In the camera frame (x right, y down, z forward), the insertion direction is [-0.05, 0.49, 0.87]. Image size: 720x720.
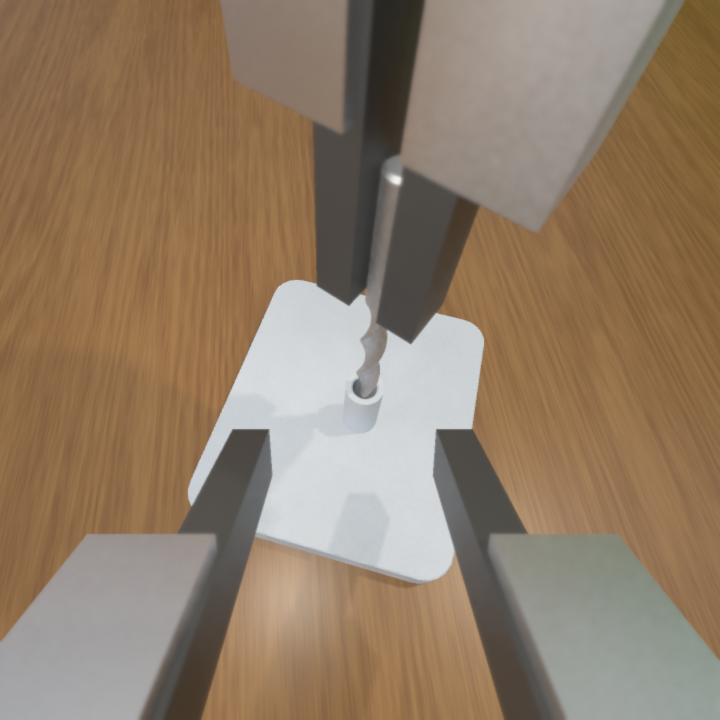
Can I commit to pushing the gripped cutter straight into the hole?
Yes. It's lined up and straight, so slide it straight in.
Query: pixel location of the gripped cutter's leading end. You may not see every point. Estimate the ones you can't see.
(365, 387)
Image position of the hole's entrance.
(365, 387)
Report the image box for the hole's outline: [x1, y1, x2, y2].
[352, 376, 377, 398]
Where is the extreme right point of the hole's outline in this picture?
(377, 389)
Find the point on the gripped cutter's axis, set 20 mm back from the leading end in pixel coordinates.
(371, 351)
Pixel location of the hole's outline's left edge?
(352, 384)
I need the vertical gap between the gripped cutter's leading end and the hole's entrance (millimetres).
0
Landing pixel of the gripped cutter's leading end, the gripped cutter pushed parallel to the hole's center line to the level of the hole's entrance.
(365, 387)
